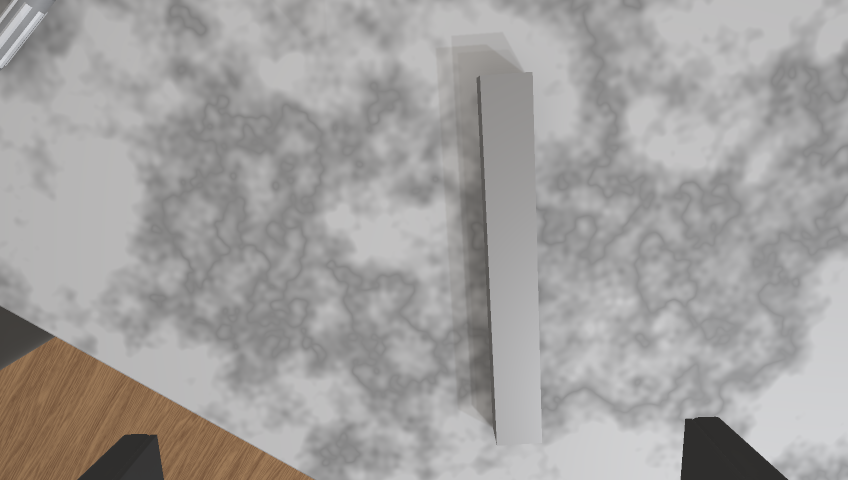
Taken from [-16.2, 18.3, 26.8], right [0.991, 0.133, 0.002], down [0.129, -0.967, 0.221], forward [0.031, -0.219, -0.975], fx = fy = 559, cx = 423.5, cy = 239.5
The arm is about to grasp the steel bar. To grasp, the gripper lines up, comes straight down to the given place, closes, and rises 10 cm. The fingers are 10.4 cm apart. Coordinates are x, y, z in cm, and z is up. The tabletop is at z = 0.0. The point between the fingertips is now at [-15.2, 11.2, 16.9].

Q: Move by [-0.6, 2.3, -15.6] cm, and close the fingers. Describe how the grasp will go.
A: A finger hits the steel bar on the way in.
